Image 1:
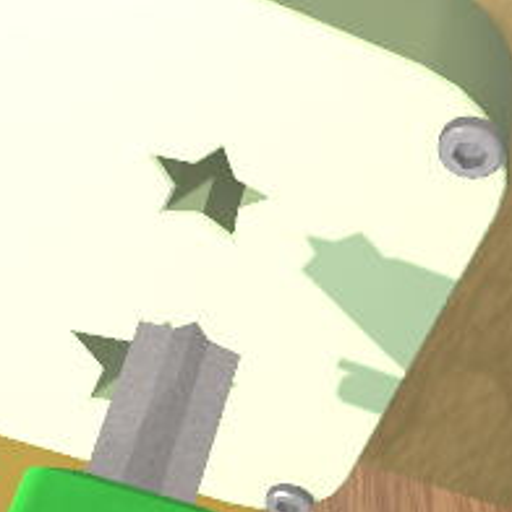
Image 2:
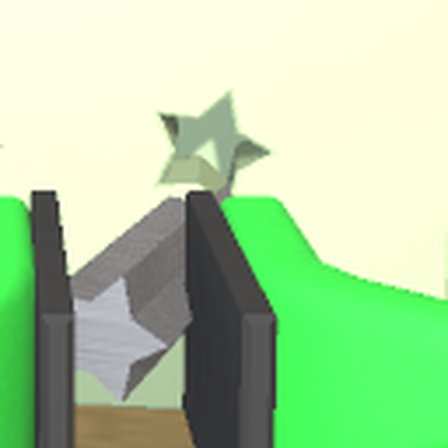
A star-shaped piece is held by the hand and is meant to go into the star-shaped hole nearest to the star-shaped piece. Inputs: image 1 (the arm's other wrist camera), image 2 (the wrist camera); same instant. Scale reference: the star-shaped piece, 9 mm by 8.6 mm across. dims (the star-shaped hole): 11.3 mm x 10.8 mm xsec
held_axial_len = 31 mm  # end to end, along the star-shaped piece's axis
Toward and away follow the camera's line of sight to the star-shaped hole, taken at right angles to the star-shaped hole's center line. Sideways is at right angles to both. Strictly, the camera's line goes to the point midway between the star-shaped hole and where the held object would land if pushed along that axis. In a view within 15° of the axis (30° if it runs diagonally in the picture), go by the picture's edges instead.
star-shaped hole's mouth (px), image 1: [208, 192]
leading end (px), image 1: [188, 344]
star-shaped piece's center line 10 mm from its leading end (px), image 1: [155, 442]
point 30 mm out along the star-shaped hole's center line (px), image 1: [130, 428]
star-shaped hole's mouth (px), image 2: [208, 152]
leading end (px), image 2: [211, 231]
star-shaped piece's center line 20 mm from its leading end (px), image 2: [146, 295]
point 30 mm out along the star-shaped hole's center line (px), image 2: [202, 236]
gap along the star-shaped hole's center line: 19.8 mm
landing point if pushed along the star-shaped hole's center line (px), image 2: [214, 177]
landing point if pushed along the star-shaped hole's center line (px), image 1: [234, 197]

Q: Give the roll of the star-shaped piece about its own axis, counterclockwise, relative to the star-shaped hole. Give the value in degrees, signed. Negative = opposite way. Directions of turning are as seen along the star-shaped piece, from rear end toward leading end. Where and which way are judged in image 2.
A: 0

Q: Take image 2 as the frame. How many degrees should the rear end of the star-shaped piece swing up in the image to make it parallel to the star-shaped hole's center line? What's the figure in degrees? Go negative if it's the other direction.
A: -1

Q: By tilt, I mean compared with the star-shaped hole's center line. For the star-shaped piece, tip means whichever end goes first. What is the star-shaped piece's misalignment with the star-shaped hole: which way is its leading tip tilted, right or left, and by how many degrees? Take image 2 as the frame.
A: Right, 13 degrees

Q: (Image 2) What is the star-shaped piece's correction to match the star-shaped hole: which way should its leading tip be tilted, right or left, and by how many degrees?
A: Left, 13 degrees

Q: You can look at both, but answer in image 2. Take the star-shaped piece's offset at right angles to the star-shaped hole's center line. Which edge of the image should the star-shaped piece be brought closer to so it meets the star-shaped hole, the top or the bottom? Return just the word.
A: top
